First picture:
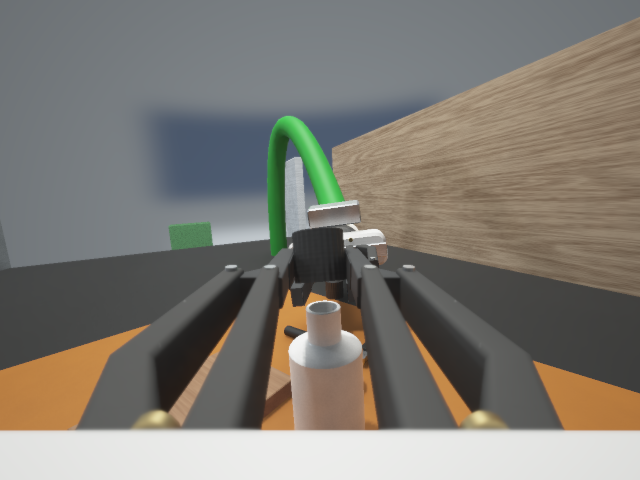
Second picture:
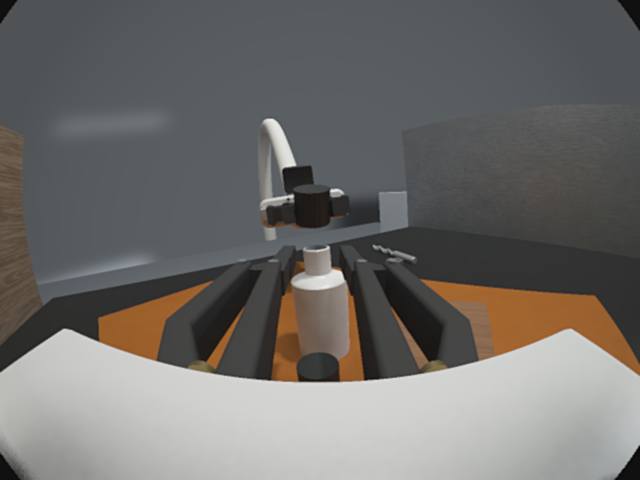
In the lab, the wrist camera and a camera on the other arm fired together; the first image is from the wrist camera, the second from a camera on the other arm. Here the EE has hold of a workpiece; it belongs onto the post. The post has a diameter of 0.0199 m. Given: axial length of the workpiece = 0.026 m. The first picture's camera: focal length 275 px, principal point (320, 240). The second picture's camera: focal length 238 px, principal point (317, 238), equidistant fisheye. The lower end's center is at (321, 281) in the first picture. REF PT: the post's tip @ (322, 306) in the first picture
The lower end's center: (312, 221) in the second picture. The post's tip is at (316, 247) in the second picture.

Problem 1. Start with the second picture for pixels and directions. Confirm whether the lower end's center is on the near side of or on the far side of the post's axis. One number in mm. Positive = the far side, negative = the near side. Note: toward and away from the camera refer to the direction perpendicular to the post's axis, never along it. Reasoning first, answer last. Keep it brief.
The second picture: lower end at (312, 221), post at (316, 247)
The first picture: lower end at (321, 281), post at (322, 306)
Let g be the gap along the axis, d the offset away from the second picture's camera, and s the offset to the right in the second picture
s ≈ -1.0 mm
In the second picture it looks 20.4 mm out along the axis: 0.98 g + 0.22 d = 20.4
In the first picture it looks 13.0 mm out along the axis: 0.93 g - 0.38 d + 0.04 s = 13.0
Solving: g = 18.4 mm, d = 10.7 mm
So: 10.7
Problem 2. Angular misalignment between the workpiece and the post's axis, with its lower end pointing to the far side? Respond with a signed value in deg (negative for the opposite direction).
16
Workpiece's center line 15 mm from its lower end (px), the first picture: (319, 252)
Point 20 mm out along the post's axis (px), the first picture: (321, 272)
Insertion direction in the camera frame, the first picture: [0.06, 0.99, 0.15]
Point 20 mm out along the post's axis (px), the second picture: (314, 220)
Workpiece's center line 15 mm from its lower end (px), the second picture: (312, 202)
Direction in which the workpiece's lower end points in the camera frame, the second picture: [0.02, 0.90, 0.44]
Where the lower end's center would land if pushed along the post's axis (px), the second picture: (314, 244)
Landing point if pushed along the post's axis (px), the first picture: (323, 314)
